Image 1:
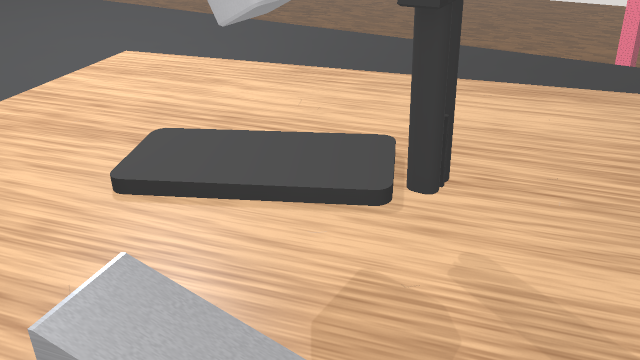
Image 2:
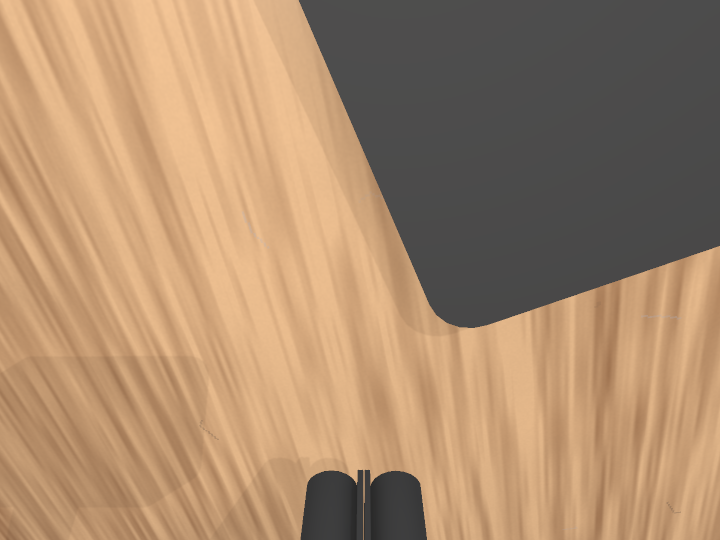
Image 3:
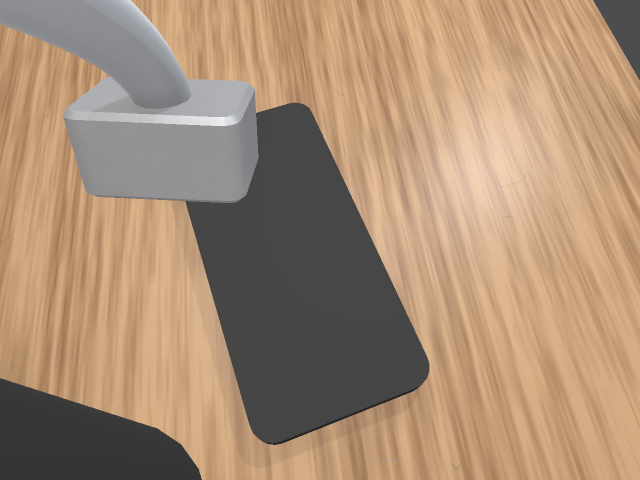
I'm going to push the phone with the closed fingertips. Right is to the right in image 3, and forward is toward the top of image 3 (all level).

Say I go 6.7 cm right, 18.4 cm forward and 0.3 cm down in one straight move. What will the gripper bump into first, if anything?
Nothing
